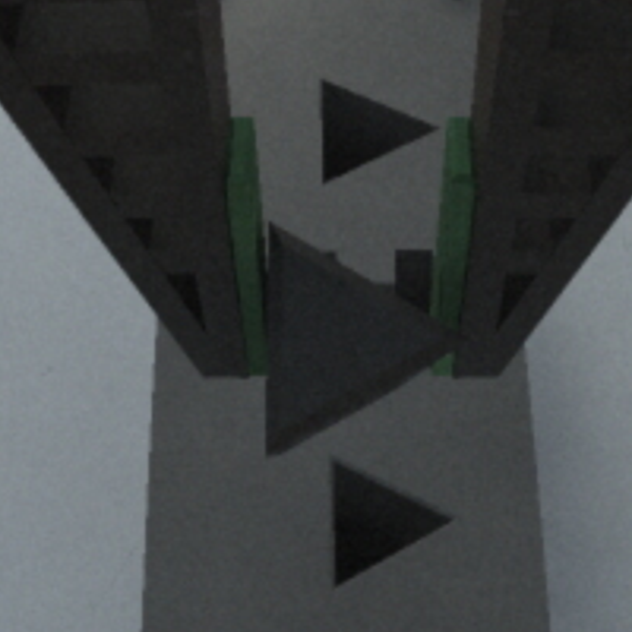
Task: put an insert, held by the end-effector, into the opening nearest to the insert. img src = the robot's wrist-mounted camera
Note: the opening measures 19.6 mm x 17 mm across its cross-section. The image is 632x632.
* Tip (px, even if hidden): x=317, y=390
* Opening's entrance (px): x=374, y=520
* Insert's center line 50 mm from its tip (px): x=326, y=363
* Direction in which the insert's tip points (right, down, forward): [-0.04, 0.08, 1.00]
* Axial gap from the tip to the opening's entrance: 33 mm
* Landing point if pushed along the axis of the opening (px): x=322, y=501

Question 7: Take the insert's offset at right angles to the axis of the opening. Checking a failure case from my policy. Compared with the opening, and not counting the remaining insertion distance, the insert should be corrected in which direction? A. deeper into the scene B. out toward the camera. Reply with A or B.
B

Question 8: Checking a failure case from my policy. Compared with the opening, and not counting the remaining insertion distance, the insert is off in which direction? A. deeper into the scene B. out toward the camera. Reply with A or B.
A

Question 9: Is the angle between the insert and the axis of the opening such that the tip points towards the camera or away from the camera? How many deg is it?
Away, 26 degrees

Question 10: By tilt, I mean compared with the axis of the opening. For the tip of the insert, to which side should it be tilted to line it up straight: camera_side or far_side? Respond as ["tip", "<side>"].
["tip", "camera_side"]

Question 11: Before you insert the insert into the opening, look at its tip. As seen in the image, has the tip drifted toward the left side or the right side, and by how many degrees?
The left side, 2 degrees

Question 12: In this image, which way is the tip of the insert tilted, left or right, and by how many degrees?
Left, 2 degrees
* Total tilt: 26 degrees
